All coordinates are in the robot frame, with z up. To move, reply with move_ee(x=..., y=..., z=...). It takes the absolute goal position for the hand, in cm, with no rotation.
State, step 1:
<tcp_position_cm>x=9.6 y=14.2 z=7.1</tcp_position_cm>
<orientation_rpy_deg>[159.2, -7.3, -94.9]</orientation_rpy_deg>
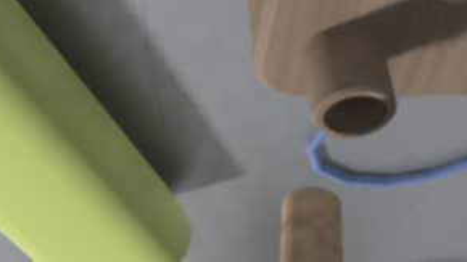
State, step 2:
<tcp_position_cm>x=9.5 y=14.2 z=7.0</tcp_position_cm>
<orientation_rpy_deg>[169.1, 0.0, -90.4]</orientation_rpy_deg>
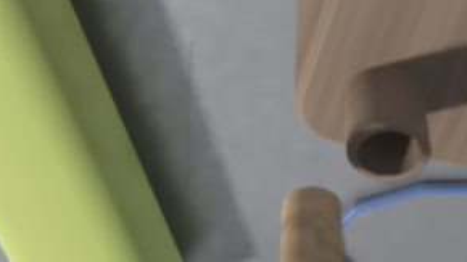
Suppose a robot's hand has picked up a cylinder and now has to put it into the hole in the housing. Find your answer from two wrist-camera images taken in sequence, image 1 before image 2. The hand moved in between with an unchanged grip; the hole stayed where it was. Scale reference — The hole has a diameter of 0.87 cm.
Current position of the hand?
x=9.5 y=14.2 z=7.0
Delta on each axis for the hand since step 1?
x=-0.1 y=0.0 z=-0.1
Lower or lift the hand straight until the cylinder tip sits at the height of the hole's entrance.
move_ee(x=9.5, y=14.2, z=6.3)
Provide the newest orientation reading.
[169.1, 0.0, -90.4]
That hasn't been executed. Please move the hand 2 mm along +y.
move_ee(x=9.5, y=14.4, z=7.0)
